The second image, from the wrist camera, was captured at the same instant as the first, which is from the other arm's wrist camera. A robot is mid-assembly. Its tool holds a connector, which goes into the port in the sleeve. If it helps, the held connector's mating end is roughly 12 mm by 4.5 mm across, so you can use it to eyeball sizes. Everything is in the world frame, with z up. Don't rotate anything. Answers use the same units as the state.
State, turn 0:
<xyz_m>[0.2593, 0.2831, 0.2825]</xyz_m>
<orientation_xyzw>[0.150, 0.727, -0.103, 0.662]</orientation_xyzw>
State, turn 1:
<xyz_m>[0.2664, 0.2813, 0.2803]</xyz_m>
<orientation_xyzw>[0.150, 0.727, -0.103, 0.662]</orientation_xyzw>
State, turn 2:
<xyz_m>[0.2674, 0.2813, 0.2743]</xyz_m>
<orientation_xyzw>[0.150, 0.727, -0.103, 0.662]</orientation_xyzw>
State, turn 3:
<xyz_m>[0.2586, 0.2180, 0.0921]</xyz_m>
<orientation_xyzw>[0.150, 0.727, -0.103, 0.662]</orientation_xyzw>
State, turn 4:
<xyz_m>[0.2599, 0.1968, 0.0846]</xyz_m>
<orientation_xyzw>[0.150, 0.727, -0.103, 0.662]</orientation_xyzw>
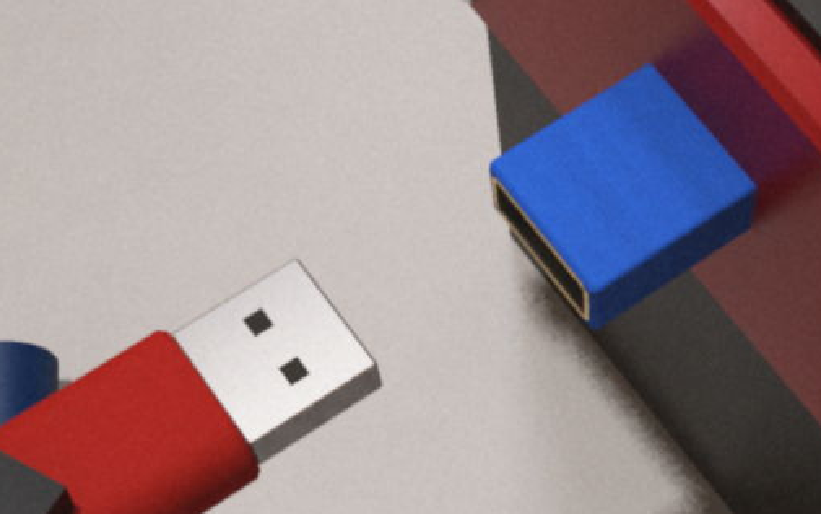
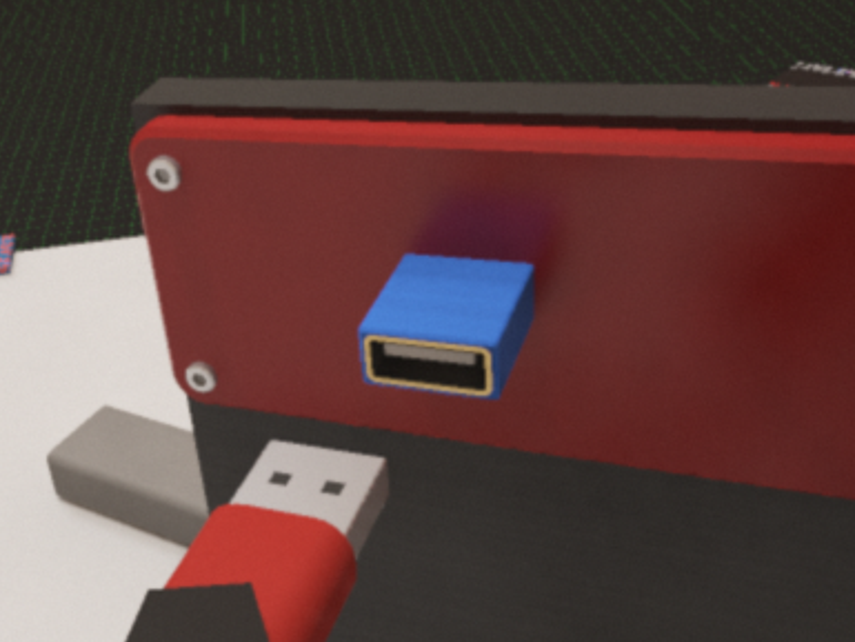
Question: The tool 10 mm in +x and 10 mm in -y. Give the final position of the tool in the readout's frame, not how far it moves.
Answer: [0.2699, 0.1868, 0.0846]
